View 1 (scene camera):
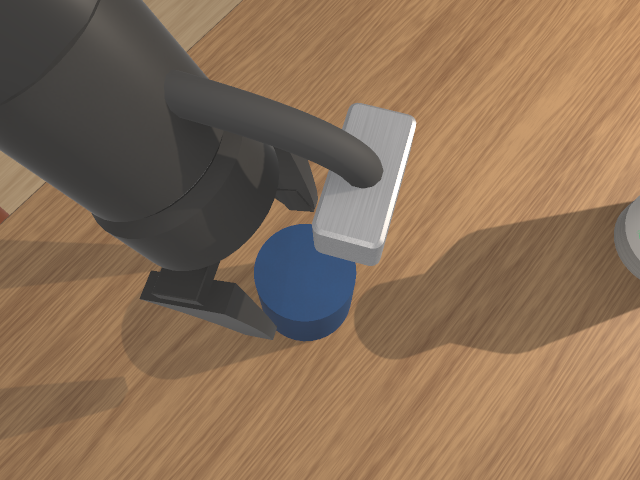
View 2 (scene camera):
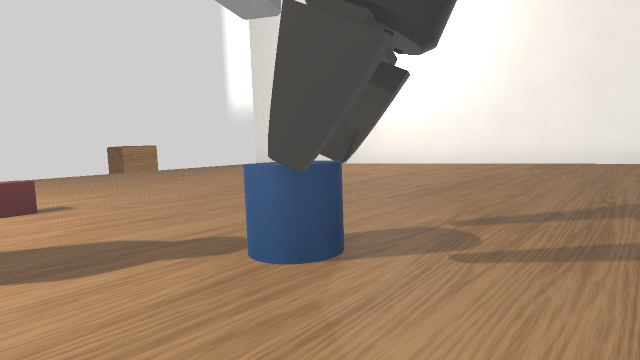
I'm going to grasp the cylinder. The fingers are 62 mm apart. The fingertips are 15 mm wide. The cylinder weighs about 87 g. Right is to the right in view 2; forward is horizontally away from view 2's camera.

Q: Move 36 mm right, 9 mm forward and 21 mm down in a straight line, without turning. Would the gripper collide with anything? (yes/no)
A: no
